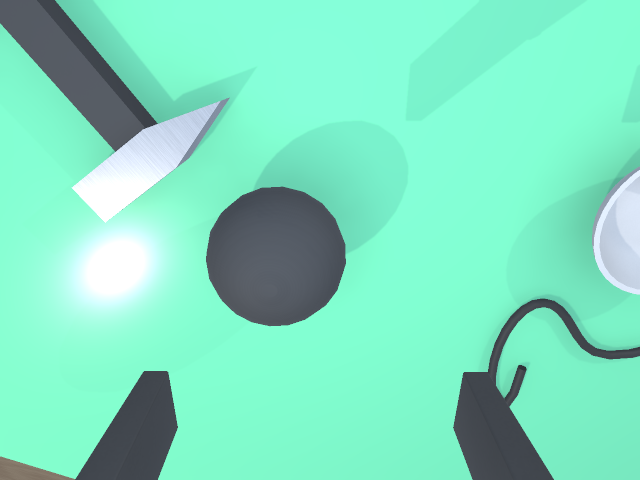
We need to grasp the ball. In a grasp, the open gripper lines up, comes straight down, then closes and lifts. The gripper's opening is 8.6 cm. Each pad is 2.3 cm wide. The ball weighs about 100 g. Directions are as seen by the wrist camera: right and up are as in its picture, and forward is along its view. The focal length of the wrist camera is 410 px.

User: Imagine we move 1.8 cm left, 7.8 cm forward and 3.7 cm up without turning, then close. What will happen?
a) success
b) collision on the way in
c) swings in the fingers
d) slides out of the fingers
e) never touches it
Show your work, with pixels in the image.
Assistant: Open fingertips: (192, 263) and (367, 264)
Their height above the table: 3.8 cm
Way in: clear.
The fingers overlap it by 3.0 cm from their tips.
Width at the pads: 6.7 cm
Once gripped, the pads press on it about 10° from head-on.
Weight: about 100 g
Center of mass: (277, 255), 0.2 cm horizontally from the middle of where it's gripped
The pads can hold that.
Answer: a
